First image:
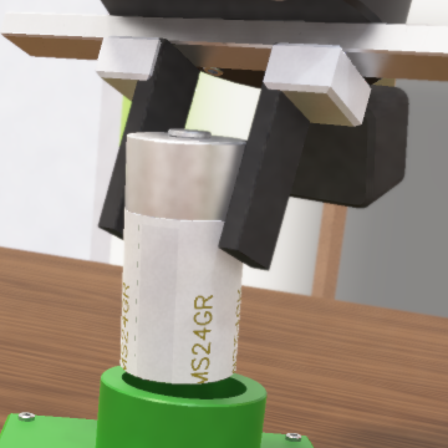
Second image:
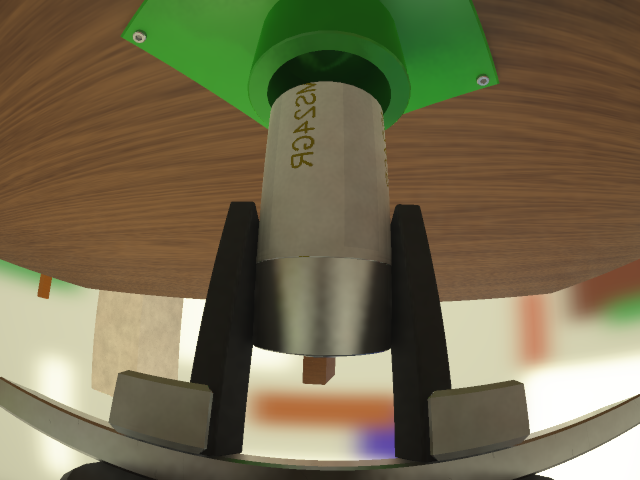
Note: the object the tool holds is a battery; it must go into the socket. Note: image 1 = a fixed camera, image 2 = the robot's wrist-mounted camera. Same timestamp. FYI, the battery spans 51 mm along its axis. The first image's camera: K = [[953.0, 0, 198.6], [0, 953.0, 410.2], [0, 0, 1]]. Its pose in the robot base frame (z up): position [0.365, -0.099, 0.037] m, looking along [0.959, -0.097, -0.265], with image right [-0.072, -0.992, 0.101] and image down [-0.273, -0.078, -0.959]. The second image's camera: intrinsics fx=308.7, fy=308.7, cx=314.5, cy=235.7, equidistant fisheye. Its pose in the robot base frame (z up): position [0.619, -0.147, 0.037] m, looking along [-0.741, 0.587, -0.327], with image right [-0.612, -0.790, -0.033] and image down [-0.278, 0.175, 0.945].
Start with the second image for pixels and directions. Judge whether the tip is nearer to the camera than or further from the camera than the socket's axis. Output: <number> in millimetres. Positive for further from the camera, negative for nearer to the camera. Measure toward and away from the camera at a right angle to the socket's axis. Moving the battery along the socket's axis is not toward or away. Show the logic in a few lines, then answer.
The second image: tip at (326,117), socket at (329,98)
The first image: tip at (178,367), socket at (184,382)
Let g be the gap along the axis, d the offset away from the second image's camera, and s the offset to the right in the second image
s ≈ -0.5 mm
In the second image it looks 4.5 mm out along the axis: 0.71 g + 0.7 d = 4.5
In the first image it looks 3.2 mm out along the axis: 0.97 g - 0.2 d - 0.12 s = 3.2
Solving: g = 3.8 mm, d = 2.6 mm
Answer: 2.6
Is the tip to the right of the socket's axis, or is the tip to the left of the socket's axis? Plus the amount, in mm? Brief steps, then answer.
Tip at (326,117), socket at (329,98)
Gap along the axis ≈ 3.8 mm
Pushed straight in, it lands at (326,105)
Its miss has a component of 2.0 px to the left
Scale that way ≈ 4.26 px/mm
Offset = 2.0 / 4.26 = 0.5 mm
Answer: 0.5 mm left
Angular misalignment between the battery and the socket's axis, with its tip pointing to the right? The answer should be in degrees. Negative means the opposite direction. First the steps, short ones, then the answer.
Tip at (326,117)
50 mm back along its center line: (321,347)
If it were straight, that would be at (321,349)
The difference has a component of 0.5 px to the right
At about 5.5 px/mm, that's 0.5 / 5.5 = 0.1 mm
Its rear end leans asin(0.1 / 50) = 0° that way
Answer: 0
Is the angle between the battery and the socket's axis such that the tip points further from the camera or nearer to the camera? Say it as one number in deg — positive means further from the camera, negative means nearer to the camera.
-5
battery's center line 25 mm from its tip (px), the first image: (183,256)
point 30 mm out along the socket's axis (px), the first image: (197,250)
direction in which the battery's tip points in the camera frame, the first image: [-0.06, 0.94, 0.34]
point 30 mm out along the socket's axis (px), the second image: (327,217)
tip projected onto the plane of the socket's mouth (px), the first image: (176,383)
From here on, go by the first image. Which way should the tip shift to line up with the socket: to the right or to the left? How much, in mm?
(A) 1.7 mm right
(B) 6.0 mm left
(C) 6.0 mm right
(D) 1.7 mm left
A
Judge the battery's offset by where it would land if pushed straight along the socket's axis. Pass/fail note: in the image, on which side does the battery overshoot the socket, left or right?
Left
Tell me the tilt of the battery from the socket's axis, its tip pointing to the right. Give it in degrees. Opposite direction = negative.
3
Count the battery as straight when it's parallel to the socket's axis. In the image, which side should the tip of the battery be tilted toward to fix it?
Left
